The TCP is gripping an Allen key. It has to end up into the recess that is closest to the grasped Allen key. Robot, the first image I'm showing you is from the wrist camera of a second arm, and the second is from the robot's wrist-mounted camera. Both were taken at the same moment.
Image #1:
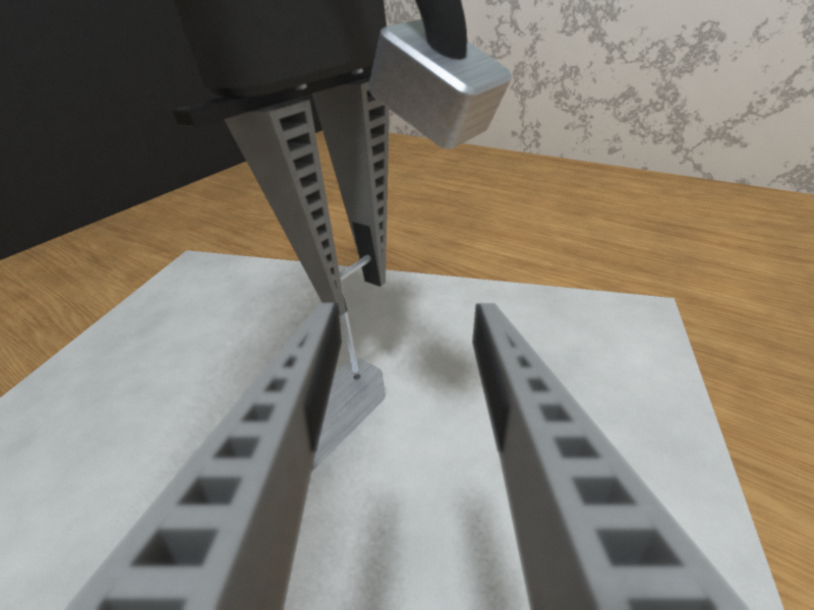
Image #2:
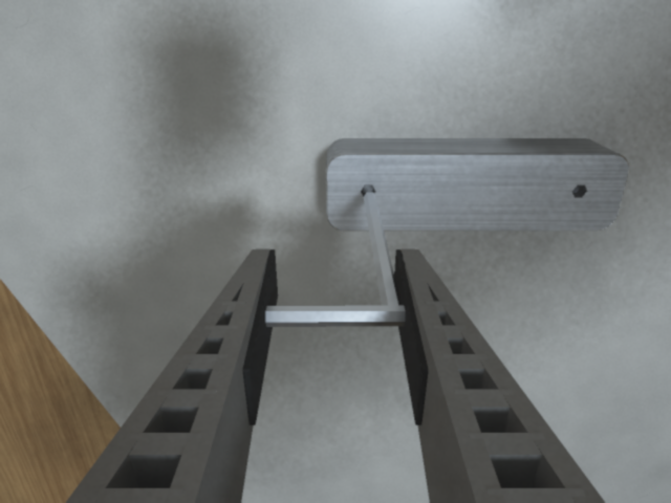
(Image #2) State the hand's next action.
It's lined up and straight, so slide it straight in.
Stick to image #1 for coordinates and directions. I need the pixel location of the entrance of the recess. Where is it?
(356, 376)
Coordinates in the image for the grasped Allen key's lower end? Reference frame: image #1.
(355, 370)
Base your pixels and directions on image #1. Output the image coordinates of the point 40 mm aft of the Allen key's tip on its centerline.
(346, 326)
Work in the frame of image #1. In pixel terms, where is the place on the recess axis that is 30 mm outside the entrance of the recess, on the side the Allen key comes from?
(350, 345)
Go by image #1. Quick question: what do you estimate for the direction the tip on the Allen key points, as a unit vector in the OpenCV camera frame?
[0.06, 0.78, 0.62]
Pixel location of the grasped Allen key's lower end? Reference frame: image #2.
(369, 197)
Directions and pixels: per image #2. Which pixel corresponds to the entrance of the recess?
(368, 191)
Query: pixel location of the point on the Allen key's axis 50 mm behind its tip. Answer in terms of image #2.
(382, 260)
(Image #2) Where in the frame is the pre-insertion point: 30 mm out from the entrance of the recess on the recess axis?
(374, 223)
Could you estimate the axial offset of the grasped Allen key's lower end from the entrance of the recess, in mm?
6.2 mm
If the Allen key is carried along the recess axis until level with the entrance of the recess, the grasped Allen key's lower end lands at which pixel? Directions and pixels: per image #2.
(368, 191)
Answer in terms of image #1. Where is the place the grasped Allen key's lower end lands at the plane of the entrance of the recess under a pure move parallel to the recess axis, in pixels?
(356, 377)
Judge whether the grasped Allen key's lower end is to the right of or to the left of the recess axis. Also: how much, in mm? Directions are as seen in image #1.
0.0 mm
